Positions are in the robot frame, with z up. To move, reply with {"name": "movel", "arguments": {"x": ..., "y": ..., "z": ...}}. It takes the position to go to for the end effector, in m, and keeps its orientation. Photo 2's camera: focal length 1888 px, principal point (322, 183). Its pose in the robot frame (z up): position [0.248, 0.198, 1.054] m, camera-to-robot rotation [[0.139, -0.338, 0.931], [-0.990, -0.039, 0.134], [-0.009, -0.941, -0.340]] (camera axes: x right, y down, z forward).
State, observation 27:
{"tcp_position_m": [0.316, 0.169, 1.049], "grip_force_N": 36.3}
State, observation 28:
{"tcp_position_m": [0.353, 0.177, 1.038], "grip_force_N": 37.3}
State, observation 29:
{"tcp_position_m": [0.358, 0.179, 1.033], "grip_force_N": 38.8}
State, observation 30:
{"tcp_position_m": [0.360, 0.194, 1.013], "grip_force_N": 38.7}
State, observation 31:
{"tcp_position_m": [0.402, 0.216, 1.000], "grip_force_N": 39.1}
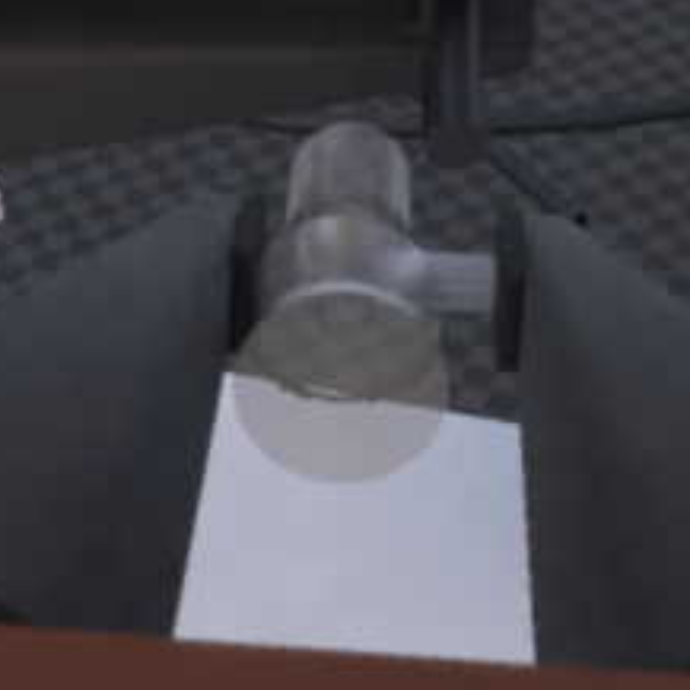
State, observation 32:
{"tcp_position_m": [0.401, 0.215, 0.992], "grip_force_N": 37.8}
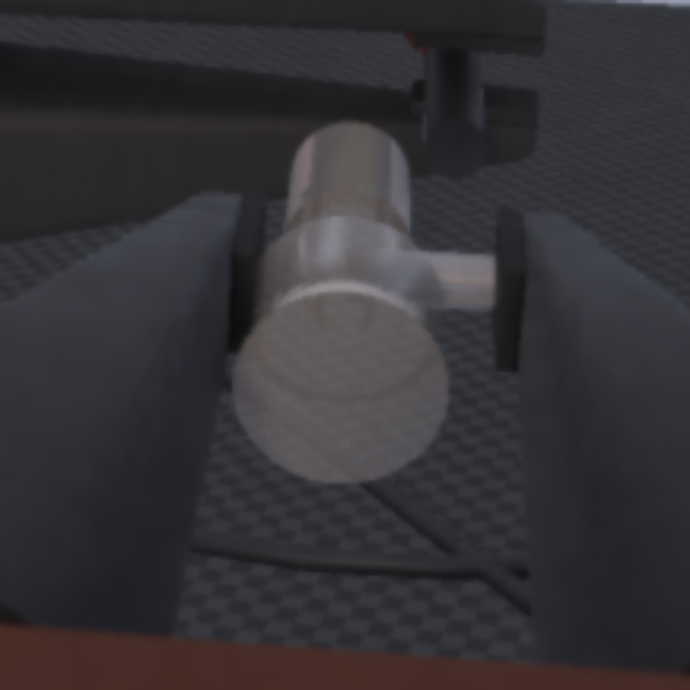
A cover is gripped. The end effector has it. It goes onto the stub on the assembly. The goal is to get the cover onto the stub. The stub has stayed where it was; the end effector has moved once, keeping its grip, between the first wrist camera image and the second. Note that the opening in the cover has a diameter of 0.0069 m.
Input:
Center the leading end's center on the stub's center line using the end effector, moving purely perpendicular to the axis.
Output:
{"name": "movel", "arguments": {"x": 0.402, "y": 0.205, "z": 0.994}}
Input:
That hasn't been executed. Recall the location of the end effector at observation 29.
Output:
[0.358, 0.179, 1.033]
